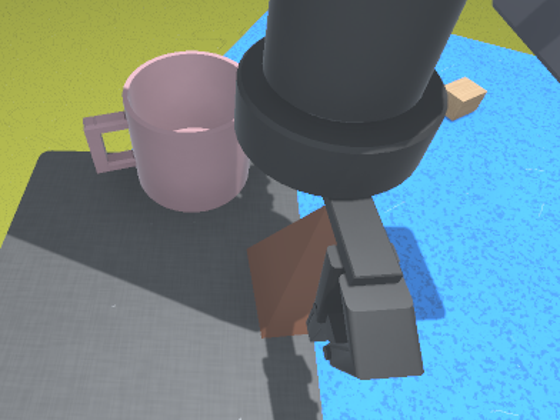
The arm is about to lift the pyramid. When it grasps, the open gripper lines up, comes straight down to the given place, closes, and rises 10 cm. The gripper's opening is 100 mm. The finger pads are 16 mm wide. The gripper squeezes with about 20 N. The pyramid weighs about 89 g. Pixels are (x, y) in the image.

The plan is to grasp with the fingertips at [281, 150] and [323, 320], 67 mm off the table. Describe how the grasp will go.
It's held firmly, and lifts cleanly.
